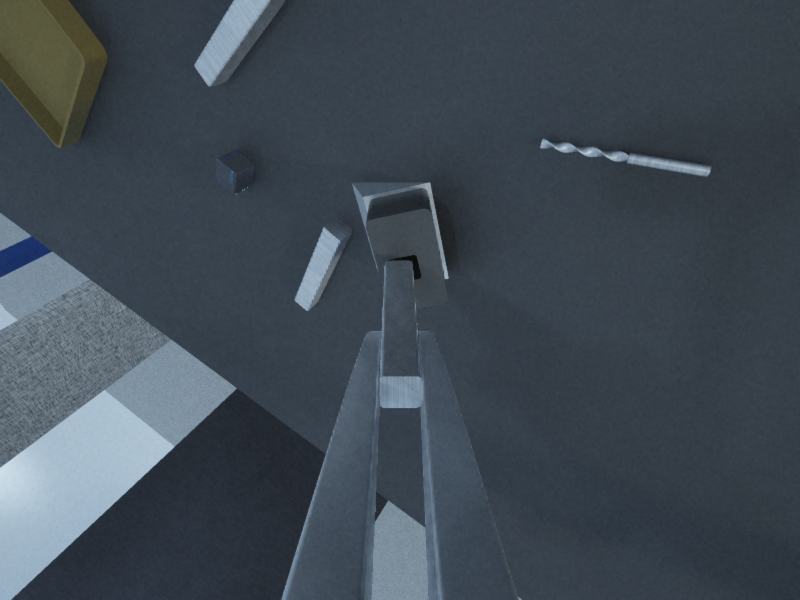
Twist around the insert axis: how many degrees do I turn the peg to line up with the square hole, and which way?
13°, counterclockwise
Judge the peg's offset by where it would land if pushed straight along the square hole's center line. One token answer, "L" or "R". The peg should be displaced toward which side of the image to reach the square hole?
R
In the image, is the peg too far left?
Yes
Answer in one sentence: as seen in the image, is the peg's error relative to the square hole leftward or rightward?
Its error is leftward.
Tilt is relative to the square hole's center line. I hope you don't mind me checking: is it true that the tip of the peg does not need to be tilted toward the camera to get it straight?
No
